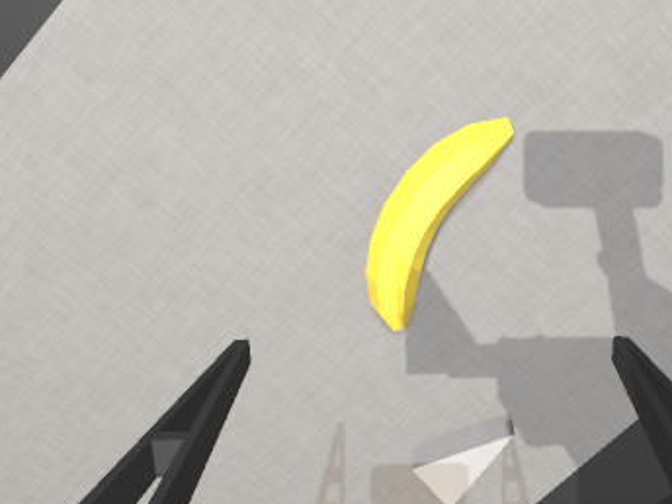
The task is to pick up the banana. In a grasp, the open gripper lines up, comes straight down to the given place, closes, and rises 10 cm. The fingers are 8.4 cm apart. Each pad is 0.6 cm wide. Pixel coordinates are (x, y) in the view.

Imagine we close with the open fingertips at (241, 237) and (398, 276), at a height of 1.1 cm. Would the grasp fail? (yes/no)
yes
